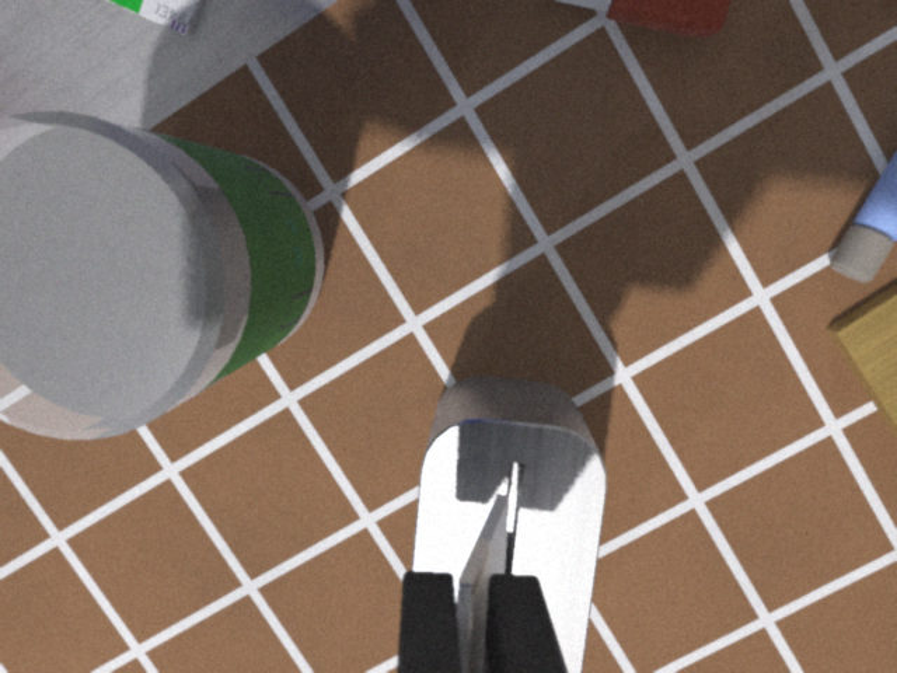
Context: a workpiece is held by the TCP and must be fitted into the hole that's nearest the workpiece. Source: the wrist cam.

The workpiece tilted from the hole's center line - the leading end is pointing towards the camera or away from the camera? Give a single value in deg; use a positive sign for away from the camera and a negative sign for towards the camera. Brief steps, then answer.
Leading end at (499, 560)
30 mm back along its center line: (463, 658)
If it were straight, that would be at (503, 664)
The difference has a component of 5.0 px towards the camera
At about 7.0 px/mm, that's 5.0 / 7.0 = 0.7 mm
Its tail end leans asin(0.7 / 30) = 1° that way, so its leading end points away from the camera
So: 1
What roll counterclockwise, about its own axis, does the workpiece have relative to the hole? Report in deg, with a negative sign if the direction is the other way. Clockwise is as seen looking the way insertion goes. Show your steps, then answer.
Across its leading end, its midline runs from (493, 559) to (505, 561)
Matched to the hole, that would run from (493, 559) to (505, 562)
So it's rolled about 2° counterclockwise
So: 2
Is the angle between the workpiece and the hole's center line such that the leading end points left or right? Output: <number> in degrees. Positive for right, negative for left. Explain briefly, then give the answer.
Leading end at (499, 560)
30 mm back along its center line: (463, 658)
If it were straight, that would be at (503, 664)
The difference has a component of 39.3 px left
At about 7.62 px/mm, that's 39.3 / 7.62 = 5.2 mm
Its tail end leans asin(5.2 / 30) = 10° that way, so its leading end points right
So: 10
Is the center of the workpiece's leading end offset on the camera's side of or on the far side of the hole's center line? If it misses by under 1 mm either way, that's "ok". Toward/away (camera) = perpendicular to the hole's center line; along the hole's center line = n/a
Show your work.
Leading end at (499, 560), hole at (510, 525)
Gap along the axis ≈ 15.7 mm
Pushed straight in, it lands at (498, 523)
Its miss has a component of 2.0 px towards the camera
Scale that way ≈ 4.96 px/mm
Offset = 2.0 / 4.96 = 0.4 mm
So: ok
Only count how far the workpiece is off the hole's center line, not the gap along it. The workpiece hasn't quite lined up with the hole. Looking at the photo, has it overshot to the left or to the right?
It has overshot to the left.
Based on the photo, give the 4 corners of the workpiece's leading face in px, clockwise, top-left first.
(497, 492), (510, 494), (501, 626), (489, 624)
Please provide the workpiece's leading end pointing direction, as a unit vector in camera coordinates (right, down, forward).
[0.23, -0.15, 0.96]
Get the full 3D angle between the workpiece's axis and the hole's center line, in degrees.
10°
